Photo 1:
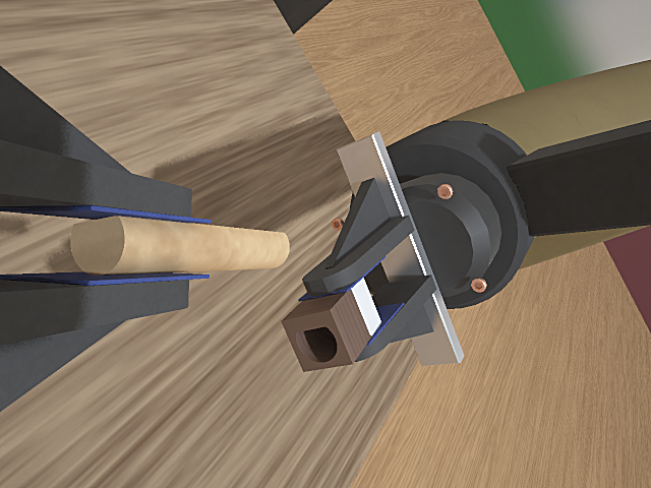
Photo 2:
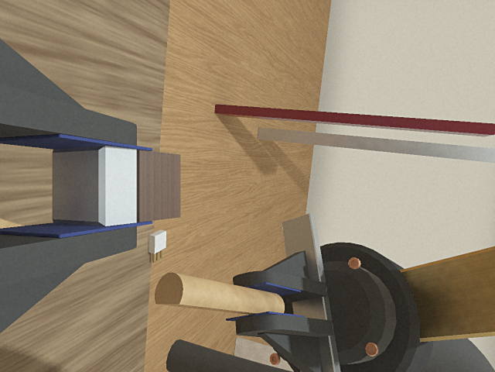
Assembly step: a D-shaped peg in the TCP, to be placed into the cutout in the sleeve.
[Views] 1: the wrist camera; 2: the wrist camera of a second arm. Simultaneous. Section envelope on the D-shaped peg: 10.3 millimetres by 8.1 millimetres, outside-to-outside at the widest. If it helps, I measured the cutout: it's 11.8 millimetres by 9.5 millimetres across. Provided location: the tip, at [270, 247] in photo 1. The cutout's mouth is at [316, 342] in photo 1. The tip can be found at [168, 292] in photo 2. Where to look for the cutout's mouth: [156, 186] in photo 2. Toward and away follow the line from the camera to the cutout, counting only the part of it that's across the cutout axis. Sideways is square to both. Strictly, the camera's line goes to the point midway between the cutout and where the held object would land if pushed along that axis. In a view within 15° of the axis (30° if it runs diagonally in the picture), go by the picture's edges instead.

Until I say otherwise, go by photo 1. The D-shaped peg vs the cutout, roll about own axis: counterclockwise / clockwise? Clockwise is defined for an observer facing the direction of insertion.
Clockwise
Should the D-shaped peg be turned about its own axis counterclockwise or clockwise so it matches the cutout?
Counterclockwise
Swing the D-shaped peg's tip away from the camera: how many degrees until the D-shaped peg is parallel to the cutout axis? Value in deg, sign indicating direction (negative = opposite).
-16
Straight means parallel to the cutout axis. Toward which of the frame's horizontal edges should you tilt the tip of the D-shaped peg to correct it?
Toward the top edge
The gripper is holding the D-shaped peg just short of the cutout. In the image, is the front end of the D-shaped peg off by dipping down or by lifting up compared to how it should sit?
down
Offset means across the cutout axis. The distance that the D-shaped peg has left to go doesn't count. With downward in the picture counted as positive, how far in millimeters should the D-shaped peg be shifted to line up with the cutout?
+25.1 mm
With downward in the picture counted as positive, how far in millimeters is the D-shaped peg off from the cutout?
-25.1 mm
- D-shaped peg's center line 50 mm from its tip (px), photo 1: [108, 240]
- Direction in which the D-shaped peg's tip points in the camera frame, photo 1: [0.38, 0.03, 0.93]
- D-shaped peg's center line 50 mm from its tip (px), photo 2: [269, 307]
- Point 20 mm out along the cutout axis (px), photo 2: [201, 186]
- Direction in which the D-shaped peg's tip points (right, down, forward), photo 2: [-0.57, -0.32, -0.76]
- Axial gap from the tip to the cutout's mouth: 0.0035 m
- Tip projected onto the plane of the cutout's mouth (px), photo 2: [159, 295]
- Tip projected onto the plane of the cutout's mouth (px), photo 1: [277, 242]
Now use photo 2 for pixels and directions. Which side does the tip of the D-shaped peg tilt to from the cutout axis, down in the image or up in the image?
Up
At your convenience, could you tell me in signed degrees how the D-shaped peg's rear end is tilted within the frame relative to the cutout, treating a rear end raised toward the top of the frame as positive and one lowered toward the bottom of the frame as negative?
-20°
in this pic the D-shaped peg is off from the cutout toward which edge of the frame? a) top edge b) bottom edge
b
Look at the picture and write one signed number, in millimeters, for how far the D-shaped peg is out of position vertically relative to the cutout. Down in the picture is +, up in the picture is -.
+27.3 mm
